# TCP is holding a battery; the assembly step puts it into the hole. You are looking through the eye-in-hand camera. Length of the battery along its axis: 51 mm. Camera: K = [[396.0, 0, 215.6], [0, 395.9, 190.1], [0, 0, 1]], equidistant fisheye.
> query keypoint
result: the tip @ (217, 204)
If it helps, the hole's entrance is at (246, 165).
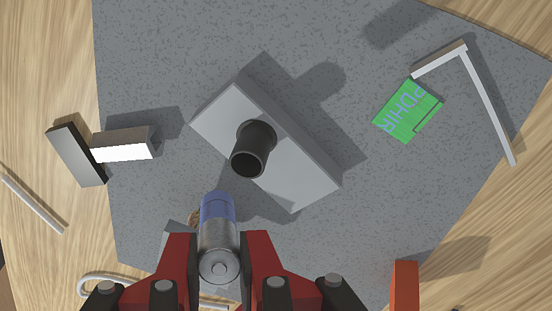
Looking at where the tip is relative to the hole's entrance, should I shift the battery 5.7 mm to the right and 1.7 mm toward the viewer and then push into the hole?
Not yet. Swing the battery's back end 10 deg to the left and 27 deg away from the viewer, pivoting on its tip. Then make that move, and push it straight in.
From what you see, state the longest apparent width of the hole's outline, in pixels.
32
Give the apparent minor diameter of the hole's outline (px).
24
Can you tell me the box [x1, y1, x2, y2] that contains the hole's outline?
[230, 152, 261, 177]
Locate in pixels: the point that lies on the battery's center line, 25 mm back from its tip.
(218, 231)
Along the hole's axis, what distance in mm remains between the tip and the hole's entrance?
28.7 mm
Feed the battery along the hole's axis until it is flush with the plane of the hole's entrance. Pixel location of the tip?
(234, 163)
